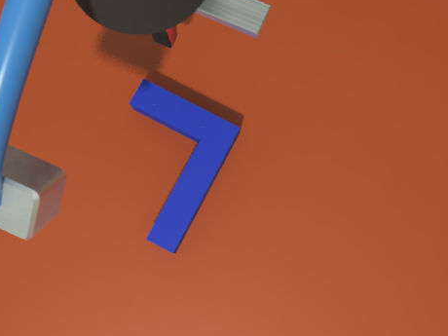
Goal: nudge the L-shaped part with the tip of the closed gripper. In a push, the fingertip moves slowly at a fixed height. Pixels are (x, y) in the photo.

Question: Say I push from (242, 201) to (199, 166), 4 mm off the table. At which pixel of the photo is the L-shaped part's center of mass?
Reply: (186, 157)

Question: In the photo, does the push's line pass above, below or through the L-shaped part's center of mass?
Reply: Through it

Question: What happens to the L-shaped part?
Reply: It slides along with almost no turn.
